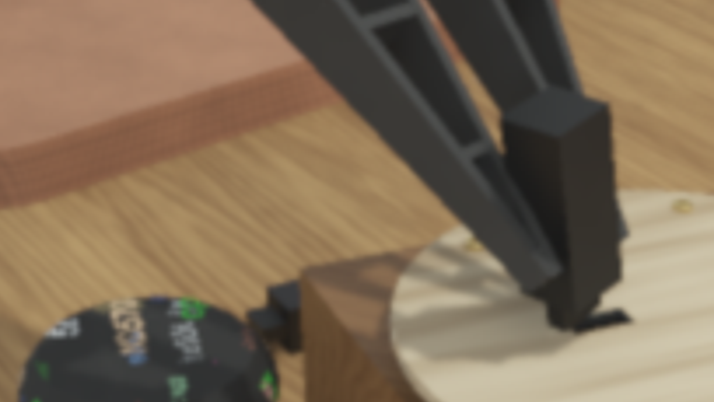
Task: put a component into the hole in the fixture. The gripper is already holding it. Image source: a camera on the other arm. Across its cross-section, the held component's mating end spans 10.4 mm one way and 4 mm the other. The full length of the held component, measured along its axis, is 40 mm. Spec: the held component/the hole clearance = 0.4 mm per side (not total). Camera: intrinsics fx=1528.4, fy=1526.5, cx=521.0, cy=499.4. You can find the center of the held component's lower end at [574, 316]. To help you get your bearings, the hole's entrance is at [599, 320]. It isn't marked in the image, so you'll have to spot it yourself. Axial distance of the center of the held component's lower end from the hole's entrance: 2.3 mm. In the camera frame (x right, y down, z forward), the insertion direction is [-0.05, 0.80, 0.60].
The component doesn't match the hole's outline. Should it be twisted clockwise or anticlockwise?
clockwise
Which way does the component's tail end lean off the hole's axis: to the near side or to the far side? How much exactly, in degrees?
near side, 5 degrees
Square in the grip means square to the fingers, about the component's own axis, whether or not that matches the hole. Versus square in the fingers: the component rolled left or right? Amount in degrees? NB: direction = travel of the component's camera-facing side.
Hard to tell from this view: probably between 10 degrees left and 19 degrees right. A closer look or another angle would help.
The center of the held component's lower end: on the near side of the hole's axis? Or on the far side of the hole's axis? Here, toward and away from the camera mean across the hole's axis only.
near side
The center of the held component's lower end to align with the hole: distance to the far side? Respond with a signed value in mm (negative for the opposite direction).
3.2
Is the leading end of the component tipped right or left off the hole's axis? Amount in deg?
right, 9 degrees
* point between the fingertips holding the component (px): [579, 264]
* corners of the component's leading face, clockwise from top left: [549, 326], [584, 300], [600, 306], [565, 333]
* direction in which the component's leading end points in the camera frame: [0.11, 0.75, 0.65]
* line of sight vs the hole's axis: 60 degrees
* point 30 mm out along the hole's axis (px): [613, 166]
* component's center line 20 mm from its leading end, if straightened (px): [583, 214]
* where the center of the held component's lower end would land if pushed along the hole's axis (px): [574, 327]
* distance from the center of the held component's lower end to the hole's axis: 5.4 mm
